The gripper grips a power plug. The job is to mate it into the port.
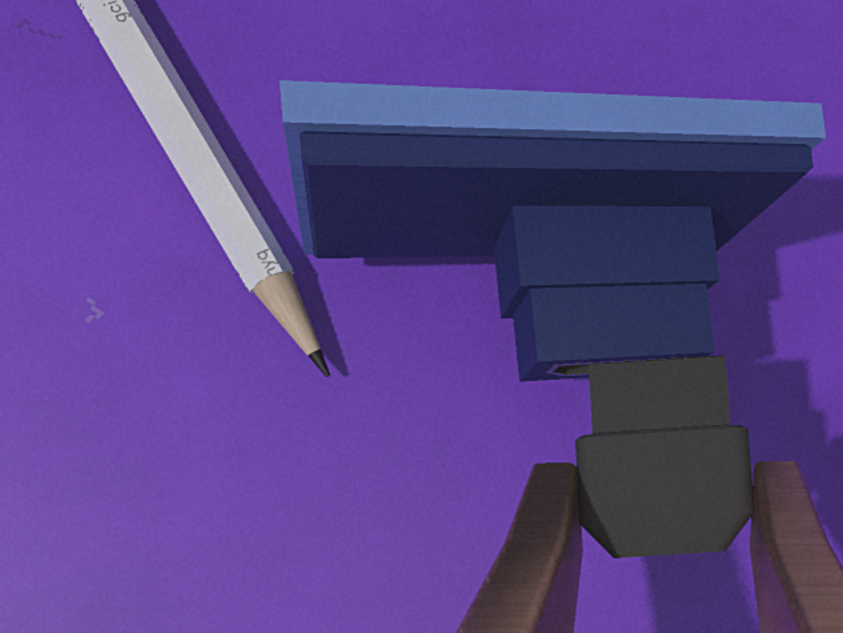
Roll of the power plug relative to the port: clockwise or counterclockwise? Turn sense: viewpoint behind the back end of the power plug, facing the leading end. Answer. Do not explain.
Counterclockwise

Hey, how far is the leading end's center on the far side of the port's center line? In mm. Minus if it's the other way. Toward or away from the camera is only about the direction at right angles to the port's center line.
-15.4

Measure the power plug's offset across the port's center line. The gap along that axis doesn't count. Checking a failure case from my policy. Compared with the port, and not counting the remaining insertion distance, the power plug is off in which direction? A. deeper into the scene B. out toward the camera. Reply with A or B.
B

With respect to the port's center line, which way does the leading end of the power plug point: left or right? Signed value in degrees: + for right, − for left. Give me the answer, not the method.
3

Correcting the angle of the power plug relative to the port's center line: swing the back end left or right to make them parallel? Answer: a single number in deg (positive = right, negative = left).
3
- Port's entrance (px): (615, 367)
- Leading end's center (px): (657, 364)
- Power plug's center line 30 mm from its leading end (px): (668, 538)
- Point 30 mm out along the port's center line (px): (632, 524)
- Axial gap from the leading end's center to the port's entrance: 3.1 mm
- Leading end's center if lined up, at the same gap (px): (616, 383)
